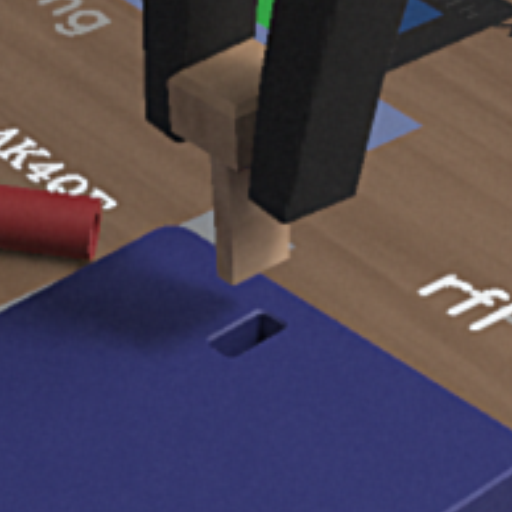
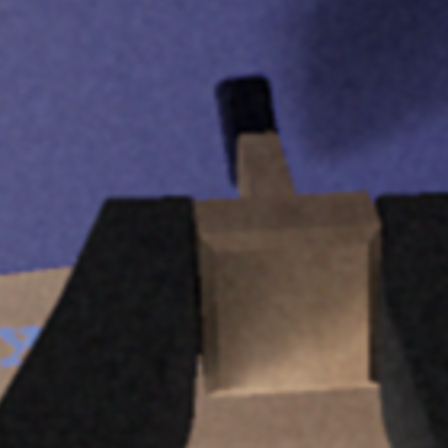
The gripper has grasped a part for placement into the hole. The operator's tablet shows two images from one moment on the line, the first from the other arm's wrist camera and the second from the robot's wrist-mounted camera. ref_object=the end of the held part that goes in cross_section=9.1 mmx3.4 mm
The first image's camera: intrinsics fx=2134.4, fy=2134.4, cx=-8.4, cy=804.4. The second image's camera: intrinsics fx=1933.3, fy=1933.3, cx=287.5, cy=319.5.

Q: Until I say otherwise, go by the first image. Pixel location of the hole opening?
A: (246, 333)
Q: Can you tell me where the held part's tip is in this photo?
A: (253, 266)
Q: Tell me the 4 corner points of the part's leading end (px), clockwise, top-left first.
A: (215, 275), (273, 246), (291, 257), (232, 286)
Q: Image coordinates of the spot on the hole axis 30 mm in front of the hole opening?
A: (267, 120)
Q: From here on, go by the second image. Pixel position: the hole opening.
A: (251, 132)
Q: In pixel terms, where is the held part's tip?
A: (259, 185)
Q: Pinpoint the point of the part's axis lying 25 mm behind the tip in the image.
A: (291, 312)
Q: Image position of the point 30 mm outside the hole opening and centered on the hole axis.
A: (246, 299)
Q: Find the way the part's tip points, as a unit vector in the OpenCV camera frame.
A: [-0.10, -0.42, 0.90]
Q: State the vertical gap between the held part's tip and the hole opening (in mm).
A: 9.3 mm
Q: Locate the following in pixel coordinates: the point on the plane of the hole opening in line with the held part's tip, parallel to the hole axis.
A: (260, 139)
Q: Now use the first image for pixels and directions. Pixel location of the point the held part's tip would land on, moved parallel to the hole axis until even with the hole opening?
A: (247, 328)
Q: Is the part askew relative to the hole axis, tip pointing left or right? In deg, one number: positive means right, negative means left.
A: 7
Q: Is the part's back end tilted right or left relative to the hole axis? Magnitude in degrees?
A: left, 7°
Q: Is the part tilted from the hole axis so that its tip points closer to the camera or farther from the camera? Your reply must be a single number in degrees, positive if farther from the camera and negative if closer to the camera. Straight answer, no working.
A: -1
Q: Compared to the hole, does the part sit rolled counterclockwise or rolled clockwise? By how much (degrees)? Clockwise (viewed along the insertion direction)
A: clockwise, 7°
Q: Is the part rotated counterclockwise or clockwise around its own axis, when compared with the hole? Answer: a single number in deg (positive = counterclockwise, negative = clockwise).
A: -7
